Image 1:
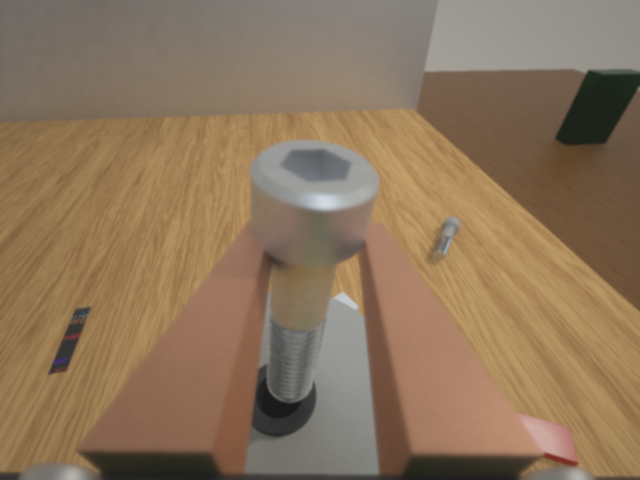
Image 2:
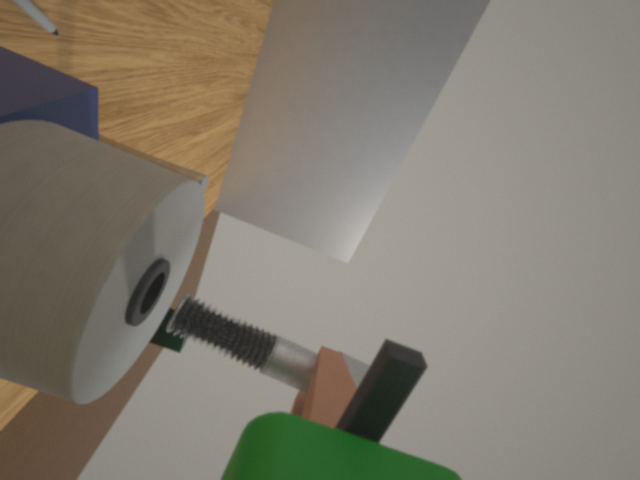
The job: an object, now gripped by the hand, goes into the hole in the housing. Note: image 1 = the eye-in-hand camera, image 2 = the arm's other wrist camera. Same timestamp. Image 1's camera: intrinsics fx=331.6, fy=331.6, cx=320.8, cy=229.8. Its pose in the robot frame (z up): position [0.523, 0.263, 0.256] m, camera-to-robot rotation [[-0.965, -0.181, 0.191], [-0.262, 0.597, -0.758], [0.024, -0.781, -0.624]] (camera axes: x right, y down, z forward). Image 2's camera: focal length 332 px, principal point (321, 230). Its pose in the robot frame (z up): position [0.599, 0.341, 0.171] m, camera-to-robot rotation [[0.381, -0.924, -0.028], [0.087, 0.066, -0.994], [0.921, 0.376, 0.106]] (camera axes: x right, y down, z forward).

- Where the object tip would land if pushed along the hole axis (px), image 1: (290, 394)
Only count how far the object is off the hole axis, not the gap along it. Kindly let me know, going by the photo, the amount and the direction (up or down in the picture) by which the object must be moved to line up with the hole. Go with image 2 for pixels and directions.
Up, 3.4 mm
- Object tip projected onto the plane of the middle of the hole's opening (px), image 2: (150, 302)
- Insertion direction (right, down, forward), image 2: [-0.92, -0.38, -0.11]
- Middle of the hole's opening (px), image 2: (153, 293)
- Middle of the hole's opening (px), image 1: (279, 393)
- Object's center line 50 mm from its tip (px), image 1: (302, 279)
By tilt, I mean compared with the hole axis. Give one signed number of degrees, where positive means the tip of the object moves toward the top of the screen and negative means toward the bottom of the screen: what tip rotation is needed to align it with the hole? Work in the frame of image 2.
-4.4
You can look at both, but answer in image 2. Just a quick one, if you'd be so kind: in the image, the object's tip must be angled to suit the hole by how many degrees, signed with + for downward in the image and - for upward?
+4.4°
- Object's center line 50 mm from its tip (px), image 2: (292, 364)
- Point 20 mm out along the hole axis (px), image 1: (276, 364)
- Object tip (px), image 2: (177, 311)
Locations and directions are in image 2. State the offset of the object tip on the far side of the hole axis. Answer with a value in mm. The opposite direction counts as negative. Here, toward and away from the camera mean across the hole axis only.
2.1
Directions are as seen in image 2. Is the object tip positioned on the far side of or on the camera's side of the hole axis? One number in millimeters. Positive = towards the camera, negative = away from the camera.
-2.1
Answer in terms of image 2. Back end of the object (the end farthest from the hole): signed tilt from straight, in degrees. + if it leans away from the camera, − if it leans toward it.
3.5°
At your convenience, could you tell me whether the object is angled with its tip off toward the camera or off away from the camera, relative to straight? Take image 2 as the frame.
Toward
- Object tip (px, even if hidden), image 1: (289, 379)
